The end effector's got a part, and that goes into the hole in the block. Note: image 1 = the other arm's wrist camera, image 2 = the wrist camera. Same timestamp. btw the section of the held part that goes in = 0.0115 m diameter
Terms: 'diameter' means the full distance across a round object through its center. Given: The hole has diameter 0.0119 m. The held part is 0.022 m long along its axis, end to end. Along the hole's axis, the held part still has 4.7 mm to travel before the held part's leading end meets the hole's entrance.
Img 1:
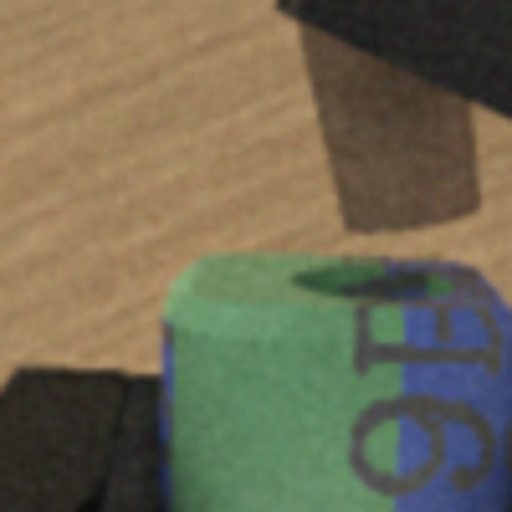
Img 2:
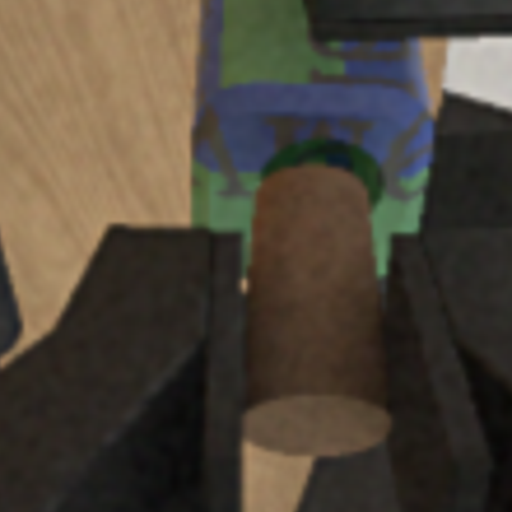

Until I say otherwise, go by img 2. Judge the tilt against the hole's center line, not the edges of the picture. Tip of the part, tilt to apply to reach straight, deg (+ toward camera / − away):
-12°

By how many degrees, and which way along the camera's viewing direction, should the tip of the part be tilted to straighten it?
12° away from the camera

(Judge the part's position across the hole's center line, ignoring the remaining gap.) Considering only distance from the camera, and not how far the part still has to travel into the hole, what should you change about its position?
Move it farther from the camera

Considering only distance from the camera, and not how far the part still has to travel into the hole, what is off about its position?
It is too close to the camera

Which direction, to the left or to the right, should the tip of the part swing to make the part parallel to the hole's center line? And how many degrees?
1° left

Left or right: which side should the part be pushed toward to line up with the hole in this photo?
right

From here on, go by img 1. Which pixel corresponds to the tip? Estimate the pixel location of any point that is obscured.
(413, 217)

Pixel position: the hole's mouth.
(372, 282)

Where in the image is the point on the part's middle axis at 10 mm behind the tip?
(390, 81)

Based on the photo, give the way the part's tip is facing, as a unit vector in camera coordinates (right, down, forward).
[0.17, 0.98, 0.12]

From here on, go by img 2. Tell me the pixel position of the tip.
(311, 198)

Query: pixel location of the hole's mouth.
(321, 186)

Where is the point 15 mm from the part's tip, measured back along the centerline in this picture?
(313, 348)

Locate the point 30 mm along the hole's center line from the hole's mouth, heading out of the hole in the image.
(334, 452)

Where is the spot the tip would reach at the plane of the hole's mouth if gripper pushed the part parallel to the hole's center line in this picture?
(309, 163)

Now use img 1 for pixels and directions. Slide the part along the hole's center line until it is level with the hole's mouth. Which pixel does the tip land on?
(409, 280)
